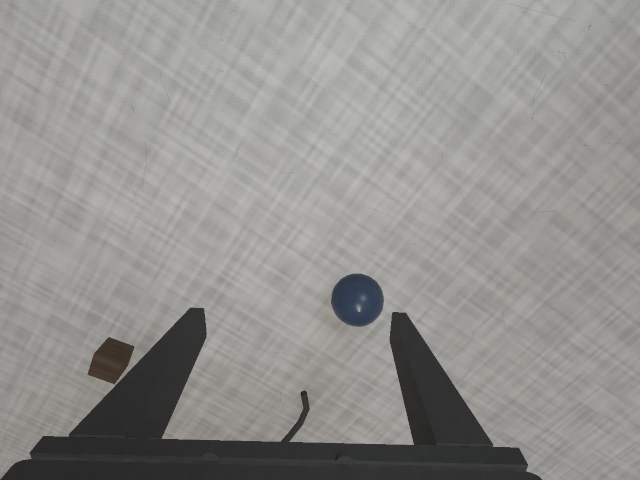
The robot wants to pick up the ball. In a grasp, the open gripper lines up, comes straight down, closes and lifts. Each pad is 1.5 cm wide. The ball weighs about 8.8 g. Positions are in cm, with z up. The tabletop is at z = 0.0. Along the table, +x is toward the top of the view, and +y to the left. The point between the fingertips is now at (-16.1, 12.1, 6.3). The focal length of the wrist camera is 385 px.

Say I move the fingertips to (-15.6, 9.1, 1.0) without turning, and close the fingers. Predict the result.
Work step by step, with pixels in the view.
Open fingertips: (282, 262) and (428, 266)
Their height above the table: 1.0 cm
Way in: clear.
The fingers overlap it by 1.3 cm from their tips.
They only catch its edge, so the first finger pushes it aside.
Answer: A finger catches its edge, and pushes it aside.
